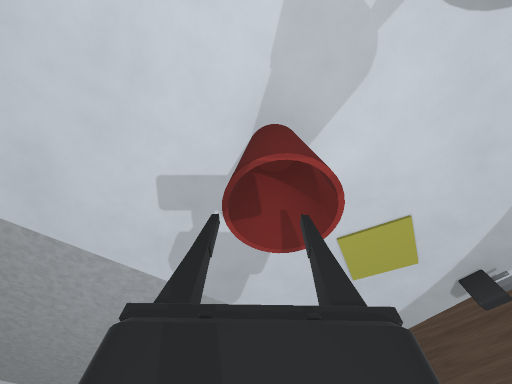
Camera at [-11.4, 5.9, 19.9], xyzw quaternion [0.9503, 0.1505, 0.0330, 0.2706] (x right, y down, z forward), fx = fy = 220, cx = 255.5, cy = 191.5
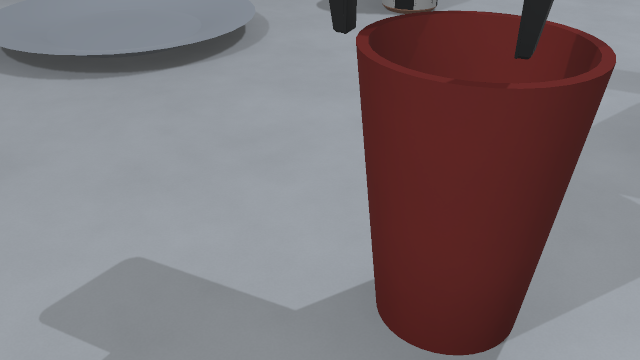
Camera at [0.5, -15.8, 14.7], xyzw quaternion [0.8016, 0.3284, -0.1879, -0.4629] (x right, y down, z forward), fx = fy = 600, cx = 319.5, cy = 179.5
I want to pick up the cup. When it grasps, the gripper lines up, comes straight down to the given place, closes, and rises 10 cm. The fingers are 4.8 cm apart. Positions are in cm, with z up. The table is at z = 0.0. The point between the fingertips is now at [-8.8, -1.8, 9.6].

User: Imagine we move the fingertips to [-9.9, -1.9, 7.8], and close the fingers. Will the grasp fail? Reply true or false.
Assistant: false

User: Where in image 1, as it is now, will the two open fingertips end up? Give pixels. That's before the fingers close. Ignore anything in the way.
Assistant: [208, 197] and [281, 197]

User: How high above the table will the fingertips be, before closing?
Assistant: 7.8 cm

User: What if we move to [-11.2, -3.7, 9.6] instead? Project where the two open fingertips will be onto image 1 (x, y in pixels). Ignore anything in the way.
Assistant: [176, 231] and [253, 231]

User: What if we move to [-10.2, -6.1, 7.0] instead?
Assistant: [195, 233] and [256, 234]
